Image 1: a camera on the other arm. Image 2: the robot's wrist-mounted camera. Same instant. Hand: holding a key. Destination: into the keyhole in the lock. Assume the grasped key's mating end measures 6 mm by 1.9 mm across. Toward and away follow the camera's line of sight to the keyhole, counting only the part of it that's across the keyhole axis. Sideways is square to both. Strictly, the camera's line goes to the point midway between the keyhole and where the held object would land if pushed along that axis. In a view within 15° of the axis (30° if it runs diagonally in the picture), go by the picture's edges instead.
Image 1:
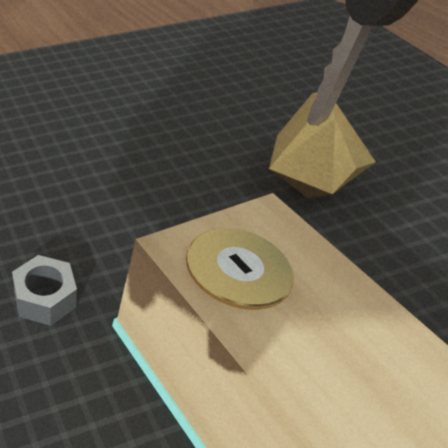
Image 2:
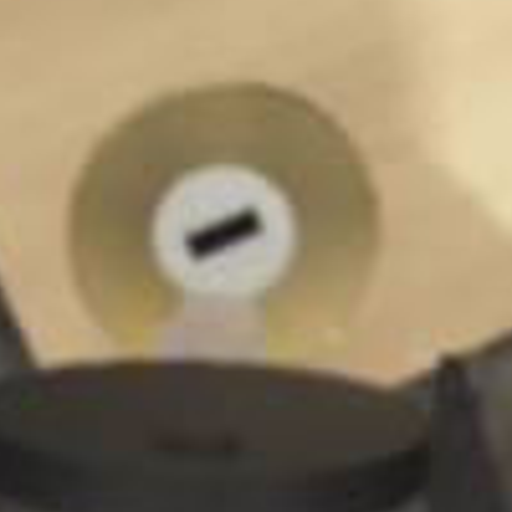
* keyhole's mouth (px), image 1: (240, 263)
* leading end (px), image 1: (312, 123)
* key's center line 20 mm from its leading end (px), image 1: (356, 27)
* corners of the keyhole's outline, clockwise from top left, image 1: (228, 256), (235, 253), (253, 271), (245, 274)
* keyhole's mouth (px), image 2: (223, 234)
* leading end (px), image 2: (208, 305)
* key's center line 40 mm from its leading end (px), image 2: (196, 484)
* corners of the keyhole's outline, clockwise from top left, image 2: (181, 236), (253, 204), (266, 231), (194, 263)
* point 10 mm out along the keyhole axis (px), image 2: (223, 254)
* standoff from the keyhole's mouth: 42.2 mm
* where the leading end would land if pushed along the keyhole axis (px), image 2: (213, 205)
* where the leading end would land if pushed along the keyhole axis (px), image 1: (249, 261)

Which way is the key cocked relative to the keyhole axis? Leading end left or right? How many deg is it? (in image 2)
0°

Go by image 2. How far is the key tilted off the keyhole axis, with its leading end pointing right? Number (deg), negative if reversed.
0

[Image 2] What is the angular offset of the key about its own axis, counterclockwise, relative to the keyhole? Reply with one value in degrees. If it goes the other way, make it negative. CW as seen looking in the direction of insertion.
-27

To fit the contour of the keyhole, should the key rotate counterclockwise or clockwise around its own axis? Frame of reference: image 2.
counterclockwise

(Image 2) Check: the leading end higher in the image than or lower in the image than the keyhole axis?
higher

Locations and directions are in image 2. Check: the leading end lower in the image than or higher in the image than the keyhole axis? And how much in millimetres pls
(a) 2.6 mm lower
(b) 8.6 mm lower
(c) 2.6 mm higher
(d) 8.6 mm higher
c

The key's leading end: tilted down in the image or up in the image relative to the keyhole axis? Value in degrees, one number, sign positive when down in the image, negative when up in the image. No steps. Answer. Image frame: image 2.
0

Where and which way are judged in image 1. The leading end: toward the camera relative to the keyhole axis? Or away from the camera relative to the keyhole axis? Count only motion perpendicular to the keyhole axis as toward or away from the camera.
away

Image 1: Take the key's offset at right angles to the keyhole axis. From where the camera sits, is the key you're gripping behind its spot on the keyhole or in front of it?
Behind
